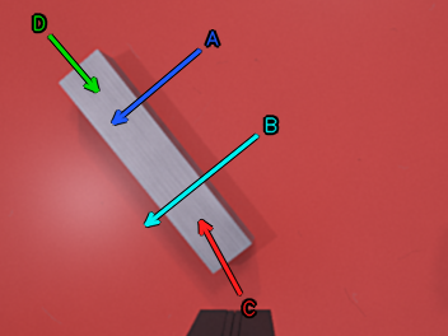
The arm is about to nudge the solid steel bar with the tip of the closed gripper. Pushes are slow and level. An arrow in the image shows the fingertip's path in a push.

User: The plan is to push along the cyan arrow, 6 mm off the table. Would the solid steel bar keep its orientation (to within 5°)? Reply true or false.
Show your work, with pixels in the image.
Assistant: The push goes from (256, 136) to (146, 224).
In the image, it goes mostly left.
The center of mass is at (162, 164).
The push's line passes below the center of mass.
Pushing left, below the center of mass, turns it clockwise.
Answer: false
